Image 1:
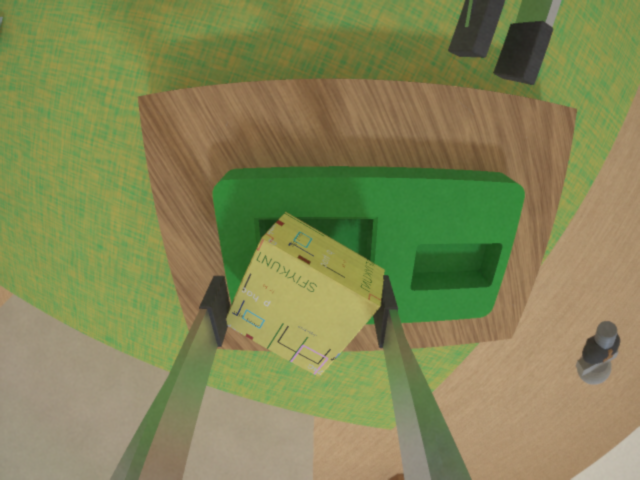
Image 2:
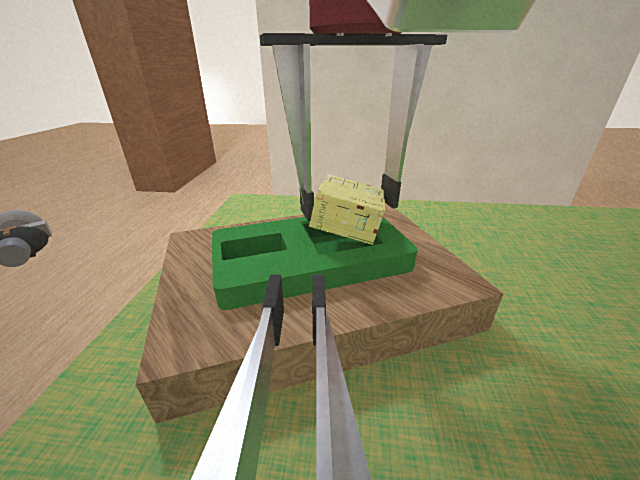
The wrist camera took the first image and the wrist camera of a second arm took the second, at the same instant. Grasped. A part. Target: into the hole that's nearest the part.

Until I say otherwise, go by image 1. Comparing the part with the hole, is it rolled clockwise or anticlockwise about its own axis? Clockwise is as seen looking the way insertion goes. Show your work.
Across its leading end, its midline runs from (266, 254) to (354, 305)
Matched to the hole, that would run from (262, 274) to (362, 286)
So it's rolled about 28° clockwise
Answer: Clockwise

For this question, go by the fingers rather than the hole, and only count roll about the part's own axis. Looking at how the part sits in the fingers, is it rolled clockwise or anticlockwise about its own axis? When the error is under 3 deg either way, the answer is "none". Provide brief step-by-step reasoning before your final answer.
Across its leading end, its midline runs from (266, 254) to (354, 305)
Square in the fingers, that would run from (262, 274) to (362, 286)
So it's rolled about 28° clockwise
Answer: Clockwise

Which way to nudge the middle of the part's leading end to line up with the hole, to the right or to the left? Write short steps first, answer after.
Leading end at (310, 280), hole at (316, 269)
Gap along the axis ≈ 8.0 mm
Pushed straight in, it lands at (311, 272)
Its miss has a component of 5.4 px to the left
Scale that way ≈ 1.86 px/mm
Offset = 5.4 / 1.86 = 2.9 mm
Answer: Right

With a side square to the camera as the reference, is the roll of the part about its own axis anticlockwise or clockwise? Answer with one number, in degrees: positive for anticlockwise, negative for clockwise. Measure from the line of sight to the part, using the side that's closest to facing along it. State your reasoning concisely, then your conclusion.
Across its leading end, its midline runs from (266, 254) to (354, 305)
Square to the camera, that would run from (264, 258) to (357, 302)
So it's rolled about 5° clockwise
Answer: -5

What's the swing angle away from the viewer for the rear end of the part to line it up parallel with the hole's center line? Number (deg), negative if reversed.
2

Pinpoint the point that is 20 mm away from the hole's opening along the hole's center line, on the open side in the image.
(316, 292)

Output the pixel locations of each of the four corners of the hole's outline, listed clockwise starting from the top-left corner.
(257, 221), (374, 220), (366, 310), (268, 310)

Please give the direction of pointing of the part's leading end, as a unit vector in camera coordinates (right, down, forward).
[0.22, -0.41, 0.88]

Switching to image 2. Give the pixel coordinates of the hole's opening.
(341, 231)

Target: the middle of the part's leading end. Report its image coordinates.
(343, 222)

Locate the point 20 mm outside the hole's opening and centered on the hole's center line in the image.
(341, 211)

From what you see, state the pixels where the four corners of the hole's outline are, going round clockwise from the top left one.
(302, 222), (357, 214), (384, 242), (320, 253)

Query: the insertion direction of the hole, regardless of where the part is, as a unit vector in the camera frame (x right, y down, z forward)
[0.01, 0.86, 0.51]

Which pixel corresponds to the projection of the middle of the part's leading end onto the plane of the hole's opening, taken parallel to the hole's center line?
(343, 230)

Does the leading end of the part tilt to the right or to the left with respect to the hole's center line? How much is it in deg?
13 deg left
